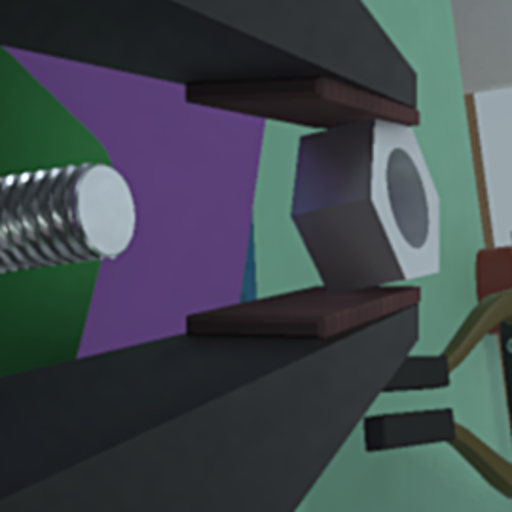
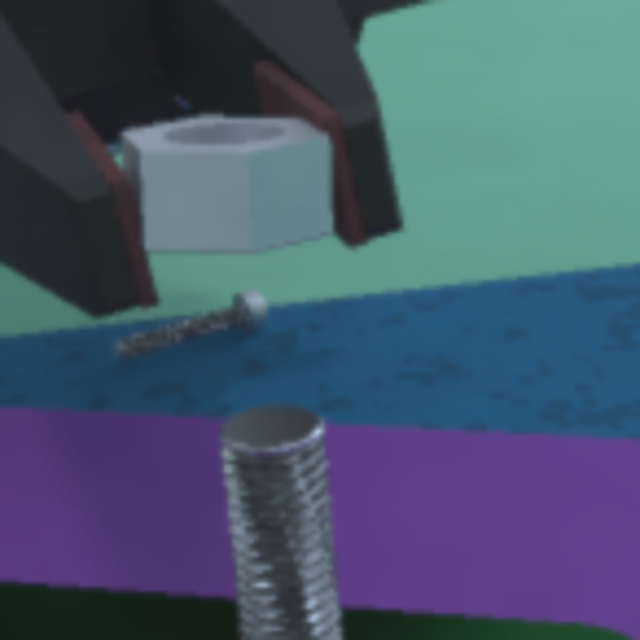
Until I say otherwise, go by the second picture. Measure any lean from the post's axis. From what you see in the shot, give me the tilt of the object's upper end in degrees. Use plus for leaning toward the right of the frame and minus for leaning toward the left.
3°
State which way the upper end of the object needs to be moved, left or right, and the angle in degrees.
Left, 3 degrees
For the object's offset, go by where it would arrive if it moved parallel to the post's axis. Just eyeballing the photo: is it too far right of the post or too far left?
It's too far left.
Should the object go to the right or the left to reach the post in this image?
The right
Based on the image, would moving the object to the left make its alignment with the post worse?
Yes
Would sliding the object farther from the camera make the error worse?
No
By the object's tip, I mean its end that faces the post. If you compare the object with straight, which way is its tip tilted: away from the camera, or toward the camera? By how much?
Toward the camera, 7 degrees
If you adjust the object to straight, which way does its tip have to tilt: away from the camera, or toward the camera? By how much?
Away from the camera, 7 degrees
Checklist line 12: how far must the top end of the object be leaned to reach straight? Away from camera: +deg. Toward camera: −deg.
-7°
